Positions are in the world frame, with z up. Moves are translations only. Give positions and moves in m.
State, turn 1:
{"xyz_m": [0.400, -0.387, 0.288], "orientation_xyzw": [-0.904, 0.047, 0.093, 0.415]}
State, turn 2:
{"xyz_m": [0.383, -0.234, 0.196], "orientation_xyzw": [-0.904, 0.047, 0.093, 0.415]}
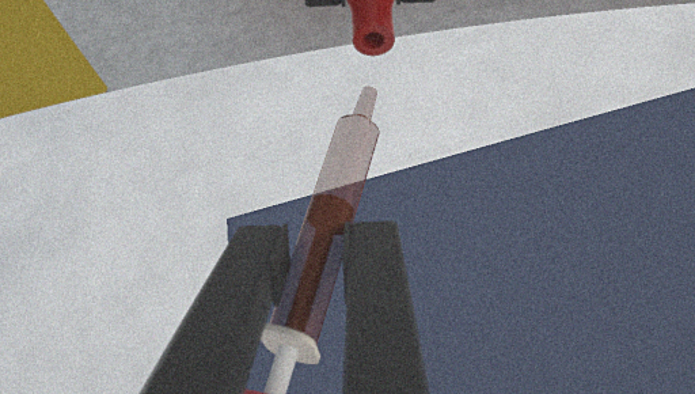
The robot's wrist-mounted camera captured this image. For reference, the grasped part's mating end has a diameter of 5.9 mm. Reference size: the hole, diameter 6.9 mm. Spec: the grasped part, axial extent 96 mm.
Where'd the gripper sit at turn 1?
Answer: [0.400, -0.387, 0.288]
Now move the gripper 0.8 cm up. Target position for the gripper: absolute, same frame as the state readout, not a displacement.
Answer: [0.383, -0.234, 0.204]
